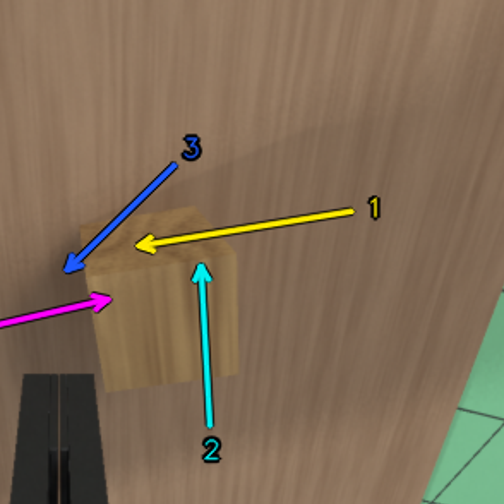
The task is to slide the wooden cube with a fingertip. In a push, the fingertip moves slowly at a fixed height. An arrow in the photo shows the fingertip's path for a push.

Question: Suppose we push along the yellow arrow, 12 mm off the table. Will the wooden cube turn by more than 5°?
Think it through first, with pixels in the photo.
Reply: The push goes from (351, 211) to (138, 245).
In the photo, it goes mostly left.
The center of mass is at (152, 293). Projected to the push's height, it's at (148, 282).
The push's line passes above the center of mass.
Pushing left, above the center of mass, turns it counterclockwise.
Answer: Yes.
